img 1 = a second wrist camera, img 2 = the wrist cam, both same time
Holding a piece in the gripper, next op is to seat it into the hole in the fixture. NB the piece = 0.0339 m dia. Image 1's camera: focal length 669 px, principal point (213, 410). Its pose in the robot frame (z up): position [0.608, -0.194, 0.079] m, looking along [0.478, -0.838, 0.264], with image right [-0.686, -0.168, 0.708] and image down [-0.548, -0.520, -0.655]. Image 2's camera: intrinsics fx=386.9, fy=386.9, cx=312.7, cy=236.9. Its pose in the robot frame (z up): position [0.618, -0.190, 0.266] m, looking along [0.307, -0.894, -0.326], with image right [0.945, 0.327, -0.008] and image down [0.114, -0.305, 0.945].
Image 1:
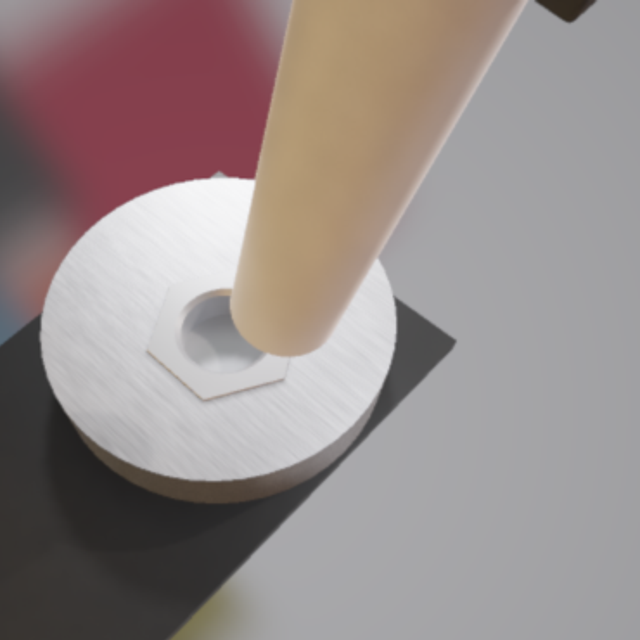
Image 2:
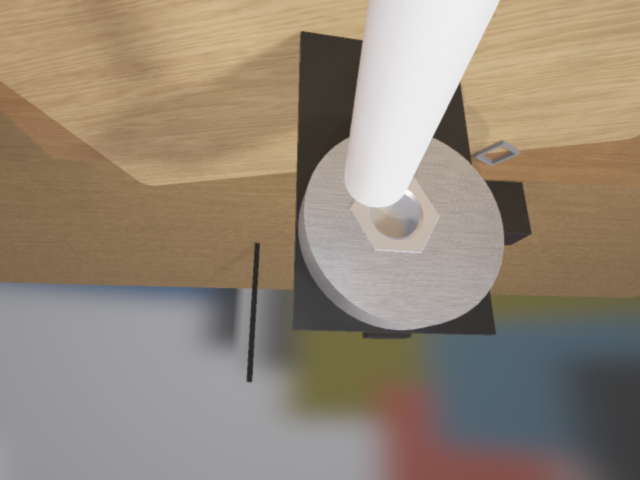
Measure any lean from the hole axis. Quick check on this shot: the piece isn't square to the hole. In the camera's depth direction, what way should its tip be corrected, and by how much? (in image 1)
Toward the camera, 7.3°
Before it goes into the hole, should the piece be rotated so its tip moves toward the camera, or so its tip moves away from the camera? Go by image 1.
It should be rotated so its tip moves toward the camera.
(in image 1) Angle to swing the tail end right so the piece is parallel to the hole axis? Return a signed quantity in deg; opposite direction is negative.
-7.5
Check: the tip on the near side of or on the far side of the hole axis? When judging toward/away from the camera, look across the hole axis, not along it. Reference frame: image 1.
Near side
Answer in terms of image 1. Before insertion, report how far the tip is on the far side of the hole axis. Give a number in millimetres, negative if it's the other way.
-19
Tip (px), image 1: (285, 306)
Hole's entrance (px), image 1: (224, 329)
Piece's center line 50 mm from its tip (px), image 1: (322, 209)
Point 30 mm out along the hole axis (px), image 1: (221, 282)
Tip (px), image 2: (376, 178)
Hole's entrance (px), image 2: (395, 212)
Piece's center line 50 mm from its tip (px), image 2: (393, 120)
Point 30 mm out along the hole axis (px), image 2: (415, 192)
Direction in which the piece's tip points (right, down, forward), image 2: [0.01, 0.33, 0.95]
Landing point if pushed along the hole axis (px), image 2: (353, 209)
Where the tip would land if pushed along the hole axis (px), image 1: (280, 373)
